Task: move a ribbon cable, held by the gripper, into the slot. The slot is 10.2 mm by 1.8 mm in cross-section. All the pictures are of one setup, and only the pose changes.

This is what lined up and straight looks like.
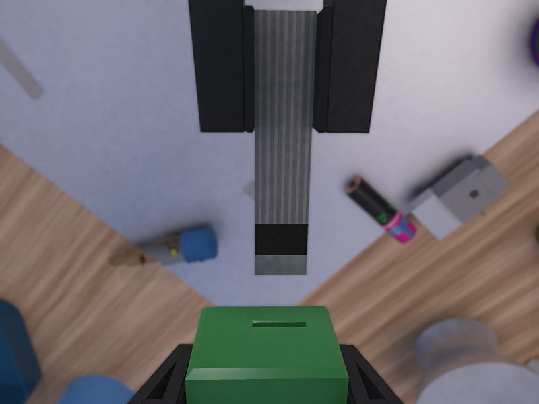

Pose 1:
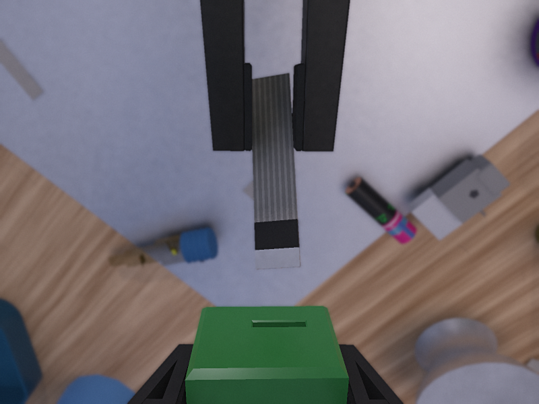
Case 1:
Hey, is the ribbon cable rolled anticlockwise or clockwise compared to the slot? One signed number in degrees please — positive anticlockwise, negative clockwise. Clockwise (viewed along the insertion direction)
-15
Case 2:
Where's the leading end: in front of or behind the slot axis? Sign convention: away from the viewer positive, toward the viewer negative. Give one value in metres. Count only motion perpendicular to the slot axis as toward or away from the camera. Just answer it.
0.0089
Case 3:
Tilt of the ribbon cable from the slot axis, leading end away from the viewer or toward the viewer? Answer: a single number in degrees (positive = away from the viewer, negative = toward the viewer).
-31
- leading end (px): (277, 268)

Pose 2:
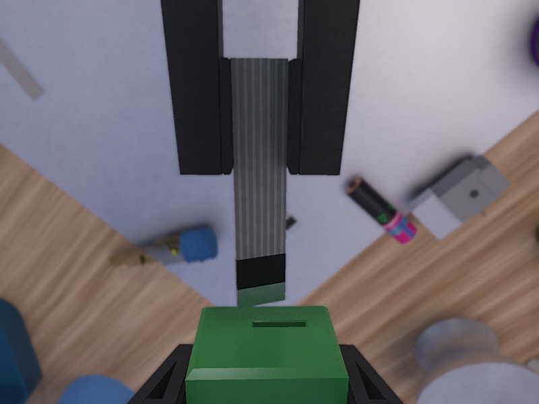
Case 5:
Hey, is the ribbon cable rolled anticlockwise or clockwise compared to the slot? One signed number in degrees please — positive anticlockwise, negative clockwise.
17
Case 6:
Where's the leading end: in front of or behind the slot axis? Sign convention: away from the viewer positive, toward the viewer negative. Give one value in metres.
0.0010
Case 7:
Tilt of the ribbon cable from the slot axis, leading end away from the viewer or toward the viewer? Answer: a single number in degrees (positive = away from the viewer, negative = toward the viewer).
1
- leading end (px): (261, 302)

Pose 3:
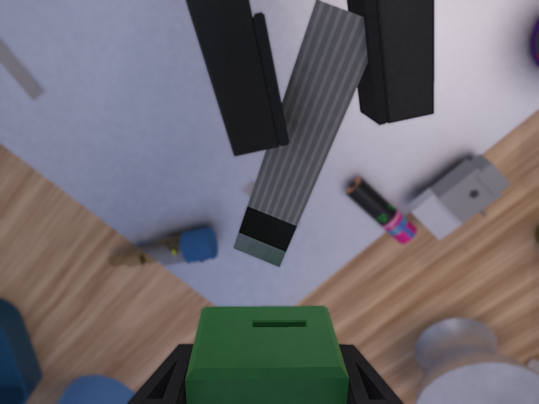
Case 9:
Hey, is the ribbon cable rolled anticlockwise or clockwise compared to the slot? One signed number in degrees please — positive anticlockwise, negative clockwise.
-14
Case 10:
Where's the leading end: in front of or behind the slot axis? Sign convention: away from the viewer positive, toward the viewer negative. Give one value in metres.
0.0029
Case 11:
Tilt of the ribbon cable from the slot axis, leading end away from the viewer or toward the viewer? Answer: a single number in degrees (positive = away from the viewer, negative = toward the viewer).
16
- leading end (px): (257, 256)

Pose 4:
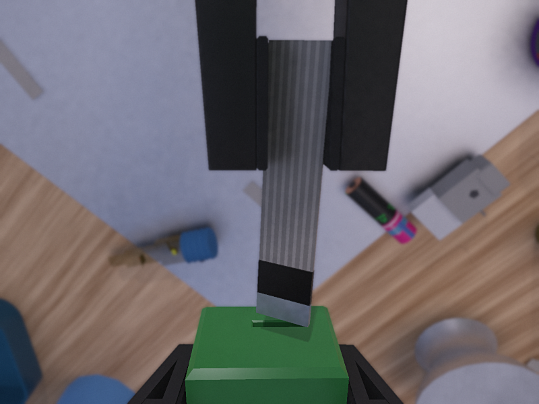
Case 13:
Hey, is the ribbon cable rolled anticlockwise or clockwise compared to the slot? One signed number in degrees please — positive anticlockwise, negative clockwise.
-25
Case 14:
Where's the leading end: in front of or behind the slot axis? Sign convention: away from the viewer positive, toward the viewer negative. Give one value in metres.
-0.0073
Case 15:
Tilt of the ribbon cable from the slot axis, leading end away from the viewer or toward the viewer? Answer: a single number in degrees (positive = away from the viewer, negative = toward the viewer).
-1
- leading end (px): (282, 318)

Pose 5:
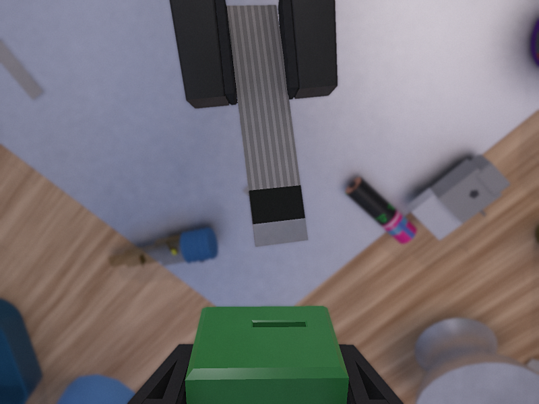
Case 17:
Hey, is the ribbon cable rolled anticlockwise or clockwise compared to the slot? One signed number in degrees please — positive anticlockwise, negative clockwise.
10
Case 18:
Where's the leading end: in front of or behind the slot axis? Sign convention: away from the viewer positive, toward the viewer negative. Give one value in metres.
-0.0014
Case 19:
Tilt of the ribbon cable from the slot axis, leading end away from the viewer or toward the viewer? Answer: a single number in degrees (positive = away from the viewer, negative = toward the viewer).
-22
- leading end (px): (281, 243)

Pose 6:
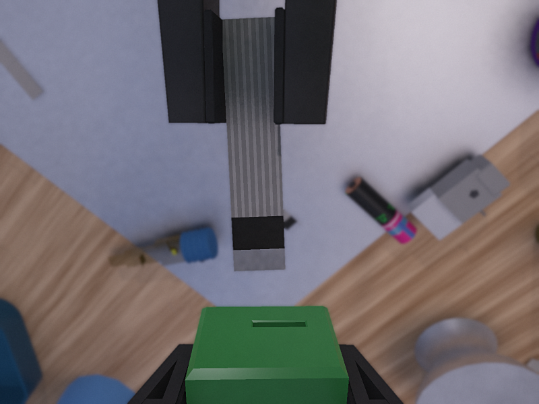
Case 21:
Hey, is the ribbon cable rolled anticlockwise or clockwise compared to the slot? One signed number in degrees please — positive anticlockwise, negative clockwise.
-2
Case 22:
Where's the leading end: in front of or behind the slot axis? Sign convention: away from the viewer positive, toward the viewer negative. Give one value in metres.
0.0000
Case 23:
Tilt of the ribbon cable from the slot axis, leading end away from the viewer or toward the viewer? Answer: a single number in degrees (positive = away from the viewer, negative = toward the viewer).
-11
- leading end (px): (259, 269)
